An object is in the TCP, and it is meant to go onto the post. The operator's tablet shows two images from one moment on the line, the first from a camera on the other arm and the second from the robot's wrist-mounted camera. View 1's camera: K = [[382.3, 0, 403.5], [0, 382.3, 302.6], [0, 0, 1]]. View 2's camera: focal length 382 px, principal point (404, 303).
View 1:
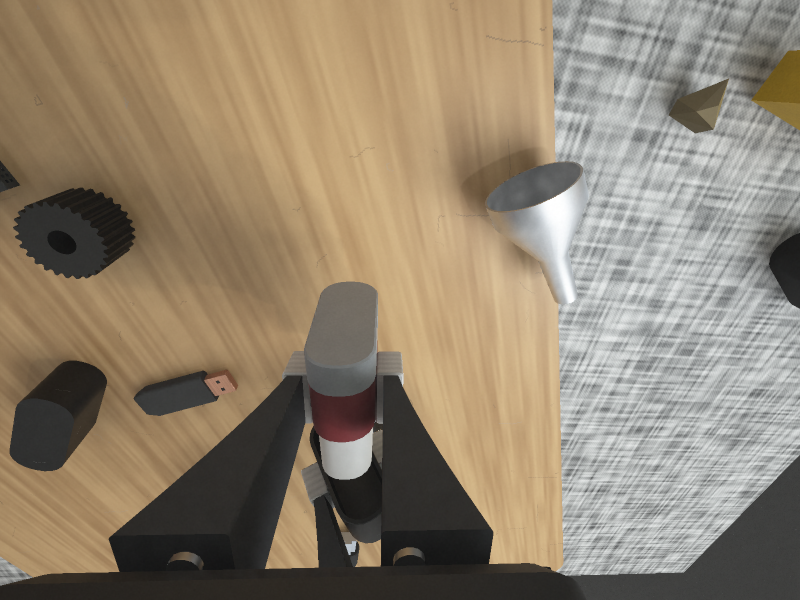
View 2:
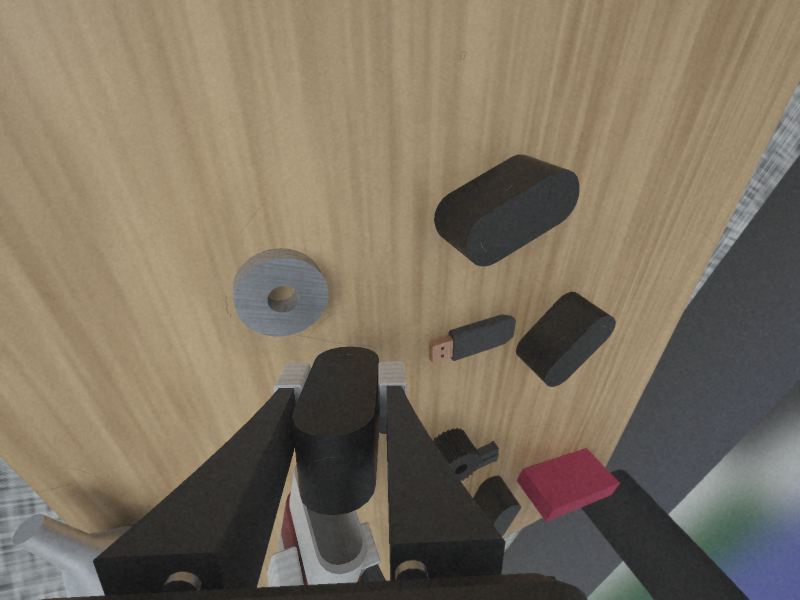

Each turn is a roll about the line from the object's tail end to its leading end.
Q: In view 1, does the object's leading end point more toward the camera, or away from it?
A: toward
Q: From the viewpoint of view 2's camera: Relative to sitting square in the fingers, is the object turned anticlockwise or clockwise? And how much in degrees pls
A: clockwise, 2.1°
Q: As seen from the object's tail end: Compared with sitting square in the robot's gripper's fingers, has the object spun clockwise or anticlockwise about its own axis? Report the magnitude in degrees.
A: clockwise, 2.1°
